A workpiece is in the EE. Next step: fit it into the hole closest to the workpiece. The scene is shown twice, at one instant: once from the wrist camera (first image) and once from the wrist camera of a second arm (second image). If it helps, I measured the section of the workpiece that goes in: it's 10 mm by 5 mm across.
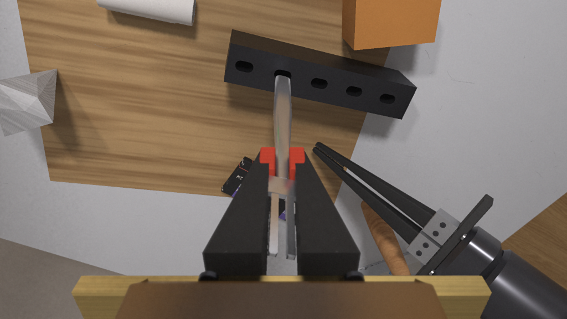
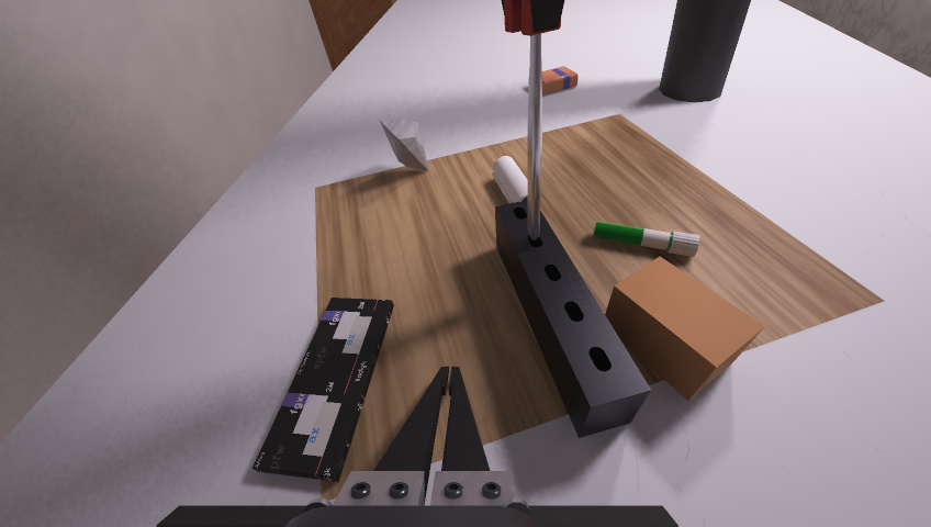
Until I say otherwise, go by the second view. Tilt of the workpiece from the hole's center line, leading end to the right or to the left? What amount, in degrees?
right, 2.0°
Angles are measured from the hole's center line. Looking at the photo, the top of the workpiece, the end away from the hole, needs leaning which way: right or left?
right
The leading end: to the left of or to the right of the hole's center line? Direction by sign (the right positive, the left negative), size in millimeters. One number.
-0.9
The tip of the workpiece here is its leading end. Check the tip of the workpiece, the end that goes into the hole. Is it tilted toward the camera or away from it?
Toward the camera
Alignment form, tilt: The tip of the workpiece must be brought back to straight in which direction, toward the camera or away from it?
The tip must be brought back 5.7° away from the camera.
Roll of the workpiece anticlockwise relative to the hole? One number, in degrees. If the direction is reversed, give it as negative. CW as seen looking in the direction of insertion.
0.7
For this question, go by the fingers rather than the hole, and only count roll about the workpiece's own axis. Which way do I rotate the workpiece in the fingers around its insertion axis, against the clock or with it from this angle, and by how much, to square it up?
Against the clock, 14.2°
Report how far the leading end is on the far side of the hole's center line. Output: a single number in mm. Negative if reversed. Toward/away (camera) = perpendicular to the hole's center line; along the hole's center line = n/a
-0.4
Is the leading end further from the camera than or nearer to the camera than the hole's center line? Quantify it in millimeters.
nearer, 0.4 mm
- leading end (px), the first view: [282, 78]
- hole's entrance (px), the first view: [282, 75]
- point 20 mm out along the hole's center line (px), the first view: [285, 86]
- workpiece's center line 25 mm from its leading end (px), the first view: [282, 91]
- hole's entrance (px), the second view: [534, 240]
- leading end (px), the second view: [533, 237]
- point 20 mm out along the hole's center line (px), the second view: [536, 213]
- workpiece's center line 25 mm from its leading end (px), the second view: [533, 199]
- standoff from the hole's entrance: 2.6 mm
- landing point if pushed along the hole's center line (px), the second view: [533, 240]
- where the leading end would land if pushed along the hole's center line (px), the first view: [282, 76]
